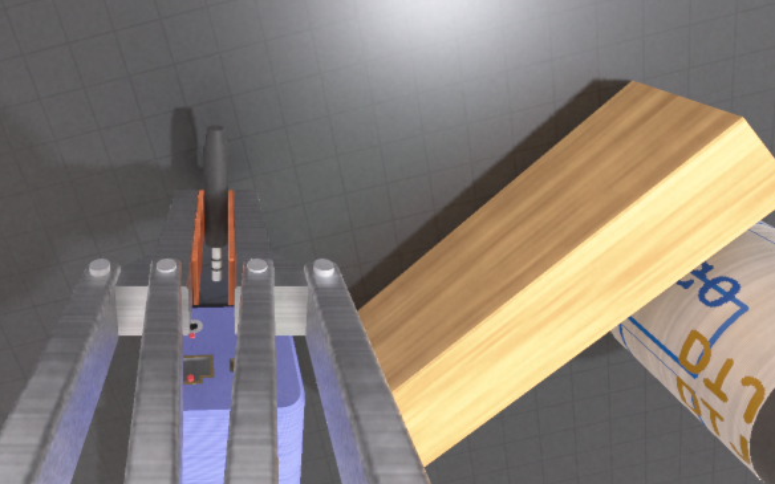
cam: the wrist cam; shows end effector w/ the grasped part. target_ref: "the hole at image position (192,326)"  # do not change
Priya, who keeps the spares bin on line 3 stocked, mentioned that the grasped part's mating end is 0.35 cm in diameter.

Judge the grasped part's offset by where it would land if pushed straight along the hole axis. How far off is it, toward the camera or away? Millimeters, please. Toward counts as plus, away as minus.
+7.5 mm

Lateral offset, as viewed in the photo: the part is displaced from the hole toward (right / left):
Right

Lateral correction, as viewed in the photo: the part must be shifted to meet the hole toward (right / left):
Left
